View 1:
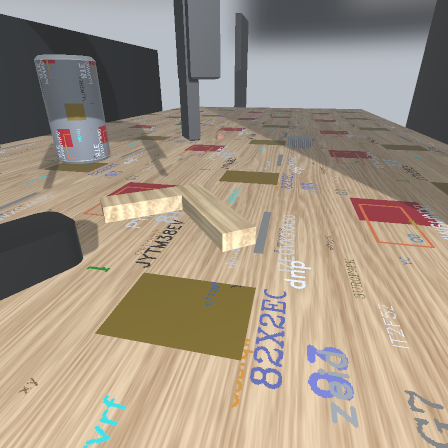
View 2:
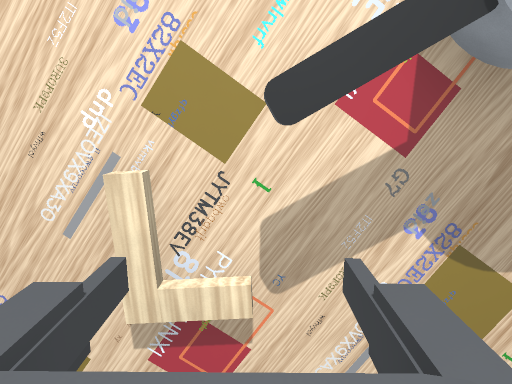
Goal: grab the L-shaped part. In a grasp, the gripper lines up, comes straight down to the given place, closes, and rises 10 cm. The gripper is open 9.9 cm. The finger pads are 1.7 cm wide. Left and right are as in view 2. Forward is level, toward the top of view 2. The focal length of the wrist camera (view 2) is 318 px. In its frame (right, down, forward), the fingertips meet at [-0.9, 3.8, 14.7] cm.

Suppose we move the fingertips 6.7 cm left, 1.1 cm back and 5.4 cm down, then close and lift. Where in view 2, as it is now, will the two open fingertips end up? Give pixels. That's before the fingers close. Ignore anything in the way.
[58, 250] and [213, 251]

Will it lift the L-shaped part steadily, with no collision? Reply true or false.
true
